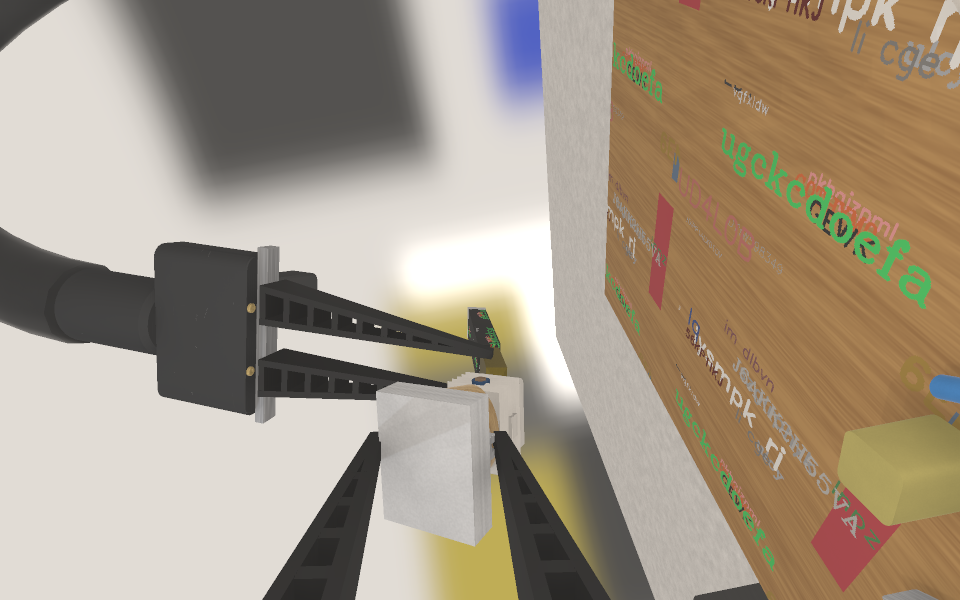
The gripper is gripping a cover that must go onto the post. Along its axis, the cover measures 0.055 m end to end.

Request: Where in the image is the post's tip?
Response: (496, 388)

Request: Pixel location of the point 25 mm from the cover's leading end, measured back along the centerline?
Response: (471, 431)

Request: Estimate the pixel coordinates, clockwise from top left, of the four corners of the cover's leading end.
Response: (480, 373), (523, 378), (524, 445), (482, 437)

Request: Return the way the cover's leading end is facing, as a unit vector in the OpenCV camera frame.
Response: [0.48, -0.14, 0.87]

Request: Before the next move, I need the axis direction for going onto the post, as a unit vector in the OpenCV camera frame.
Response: [-0.06, -0.20, 0.98]

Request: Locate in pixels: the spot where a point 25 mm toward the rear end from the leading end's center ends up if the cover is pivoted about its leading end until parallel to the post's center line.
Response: (510, 436)

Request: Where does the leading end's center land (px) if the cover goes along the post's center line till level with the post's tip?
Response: (494, 383)

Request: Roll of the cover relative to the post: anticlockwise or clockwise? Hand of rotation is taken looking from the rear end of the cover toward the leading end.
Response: Anticlockwise

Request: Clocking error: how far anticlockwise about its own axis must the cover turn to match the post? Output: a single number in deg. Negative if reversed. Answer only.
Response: -4

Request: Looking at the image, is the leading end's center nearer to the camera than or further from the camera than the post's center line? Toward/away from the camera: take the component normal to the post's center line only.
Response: Nearer

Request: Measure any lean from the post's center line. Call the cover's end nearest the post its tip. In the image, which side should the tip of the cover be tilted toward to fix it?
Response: Left

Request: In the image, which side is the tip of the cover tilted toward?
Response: Right

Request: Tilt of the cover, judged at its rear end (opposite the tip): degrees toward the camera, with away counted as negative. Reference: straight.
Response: 12°

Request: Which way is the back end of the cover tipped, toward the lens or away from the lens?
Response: Toward the lens

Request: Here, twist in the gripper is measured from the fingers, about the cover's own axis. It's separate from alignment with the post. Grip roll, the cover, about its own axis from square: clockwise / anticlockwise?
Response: Anticlockwise

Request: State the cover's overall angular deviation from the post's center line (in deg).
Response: 32
